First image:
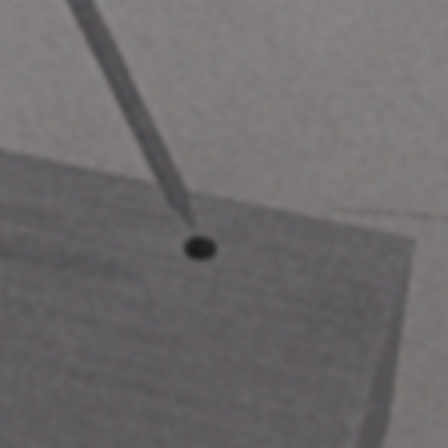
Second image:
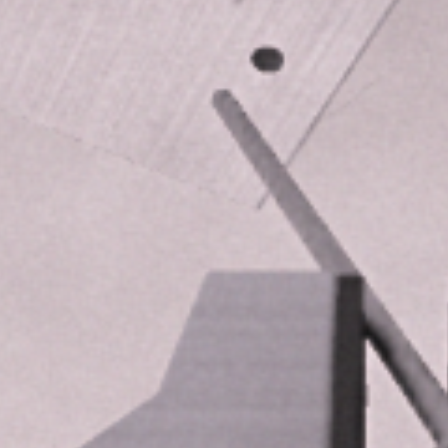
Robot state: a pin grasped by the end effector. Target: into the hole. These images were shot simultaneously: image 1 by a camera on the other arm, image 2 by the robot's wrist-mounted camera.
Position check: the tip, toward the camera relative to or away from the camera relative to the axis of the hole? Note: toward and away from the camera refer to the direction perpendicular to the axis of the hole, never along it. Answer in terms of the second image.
Toward

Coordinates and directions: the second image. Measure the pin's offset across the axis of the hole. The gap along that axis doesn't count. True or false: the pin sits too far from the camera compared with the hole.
False

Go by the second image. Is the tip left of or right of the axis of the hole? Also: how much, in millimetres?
Left, 4.4 mm

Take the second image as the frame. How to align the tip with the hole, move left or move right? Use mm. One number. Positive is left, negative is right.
-4.4

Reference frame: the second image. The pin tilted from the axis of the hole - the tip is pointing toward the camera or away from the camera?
Away

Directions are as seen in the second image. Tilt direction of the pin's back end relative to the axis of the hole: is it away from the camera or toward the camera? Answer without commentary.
Toward

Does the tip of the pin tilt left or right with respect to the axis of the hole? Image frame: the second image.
Left

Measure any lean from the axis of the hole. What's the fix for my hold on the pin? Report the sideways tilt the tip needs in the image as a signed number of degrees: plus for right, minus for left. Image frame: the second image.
14°
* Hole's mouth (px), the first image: (200, 248)
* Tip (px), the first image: (193, 228)
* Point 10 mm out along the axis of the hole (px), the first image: (203, 171)
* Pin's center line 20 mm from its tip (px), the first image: (102, 45)
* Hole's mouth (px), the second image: (267, 59)
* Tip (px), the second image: (216, 91)
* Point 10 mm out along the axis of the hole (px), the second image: (260, 125)
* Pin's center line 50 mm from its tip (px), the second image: (363, 304)
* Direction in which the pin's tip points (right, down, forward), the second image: [-0.32, -0.39, 0.86]
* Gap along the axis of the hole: 7.2 mm
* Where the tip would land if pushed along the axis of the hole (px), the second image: (222, 44)
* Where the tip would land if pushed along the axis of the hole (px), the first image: (191, 282)
